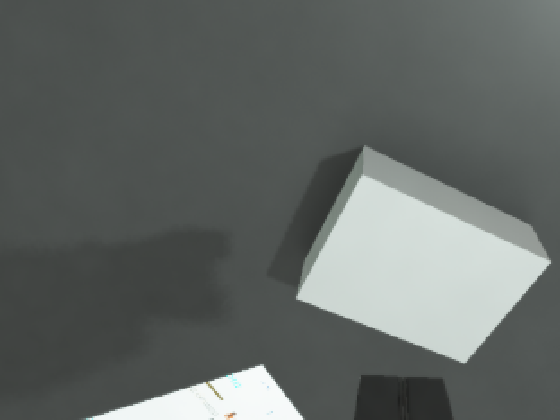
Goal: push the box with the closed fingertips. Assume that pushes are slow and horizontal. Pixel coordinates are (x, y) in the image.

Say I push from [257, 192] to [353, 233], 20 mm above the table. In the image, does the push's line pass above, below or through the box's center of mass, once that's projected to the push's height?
Through it

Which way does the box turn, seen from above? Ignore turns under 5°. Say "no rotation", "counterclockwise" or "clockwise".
no rotation
